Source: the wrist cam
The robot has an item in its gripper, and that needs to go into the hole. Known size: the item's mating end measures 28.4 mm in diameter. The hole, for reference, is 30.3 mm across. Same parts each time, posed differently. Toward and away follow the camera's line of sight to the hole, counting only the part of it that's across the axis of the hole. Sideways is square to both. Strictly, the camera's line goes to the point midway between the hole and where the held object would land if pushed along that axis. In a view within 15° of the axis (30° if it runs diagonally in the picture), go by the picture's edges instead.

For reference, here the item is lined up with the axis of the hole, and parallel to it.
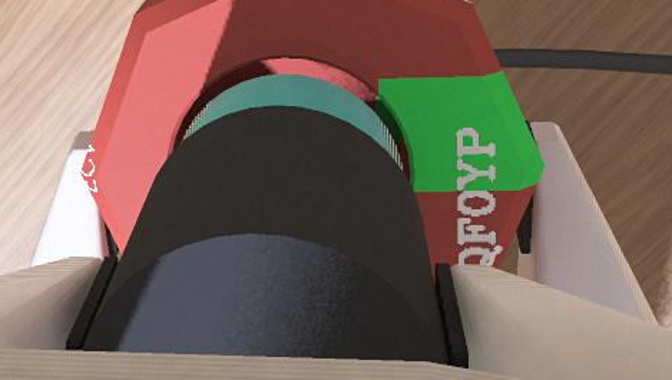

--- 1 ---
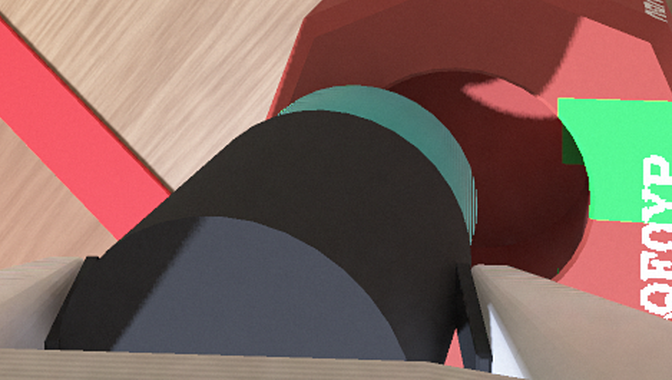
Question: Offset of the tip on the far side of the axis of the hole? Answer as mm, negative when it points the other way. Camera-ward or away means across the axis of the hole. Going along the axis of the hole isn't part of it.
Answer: 5
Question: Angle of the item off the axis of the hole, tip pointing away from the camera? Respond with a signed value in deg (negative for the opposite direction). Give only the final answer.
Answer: 2
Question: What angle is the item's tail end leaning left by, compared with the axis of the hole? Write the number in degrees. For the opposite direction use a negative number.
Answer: 2
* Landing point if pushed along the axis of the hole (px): [362, 191]
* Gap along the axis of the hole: 1 mm

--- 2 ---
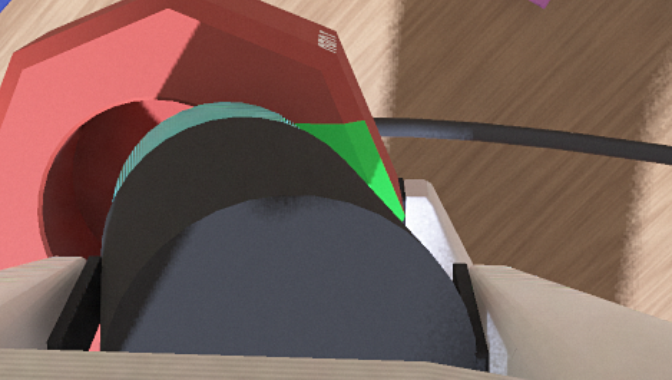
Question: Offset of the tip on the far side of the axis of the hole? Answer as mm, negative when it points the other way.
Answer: -5
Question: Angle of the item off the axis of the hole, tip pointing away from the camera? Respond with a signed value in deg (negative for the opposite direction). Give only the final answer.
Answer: 6
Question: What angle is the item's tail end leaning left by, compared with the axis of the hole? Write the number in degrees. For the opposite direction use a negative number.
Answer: -9
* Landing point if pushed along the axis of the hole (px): [226, 205]
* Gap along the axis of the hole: 3 mm

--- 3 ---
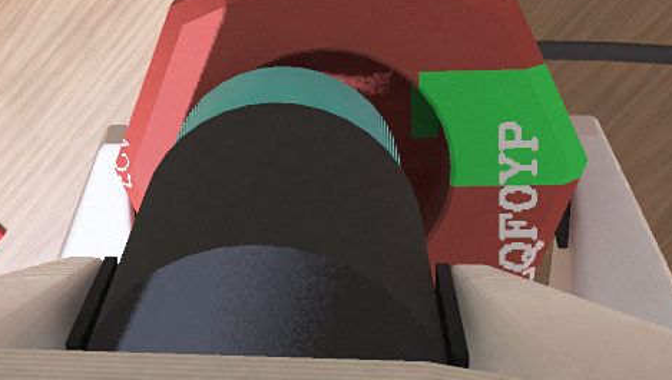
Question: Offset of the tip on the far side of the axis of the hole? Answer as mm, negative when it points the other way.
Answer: 1
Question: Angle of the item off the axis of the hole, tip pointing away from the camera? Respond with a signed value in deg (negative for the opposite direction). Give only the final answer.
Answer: -1
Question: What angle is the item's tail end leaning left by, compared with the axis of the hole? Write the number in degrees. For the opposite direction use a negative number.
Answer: -1
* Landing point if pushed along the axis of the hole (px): [285, 170]
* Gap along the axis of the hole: 1 mm

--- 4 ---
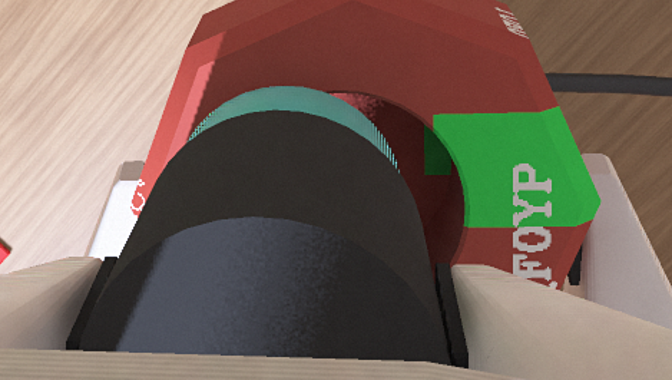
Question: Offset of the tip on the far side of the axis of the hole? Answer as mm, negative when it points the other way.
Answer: -2
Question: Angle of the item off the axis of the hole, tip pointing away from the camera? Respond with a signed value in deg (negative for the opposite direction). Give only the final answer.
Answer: 3
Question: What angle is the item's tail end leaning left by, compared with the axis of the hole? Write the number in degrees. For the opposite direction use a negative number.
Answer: 0
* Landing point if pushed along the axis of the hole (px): [287, 191]
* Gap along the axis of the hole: 1 mm
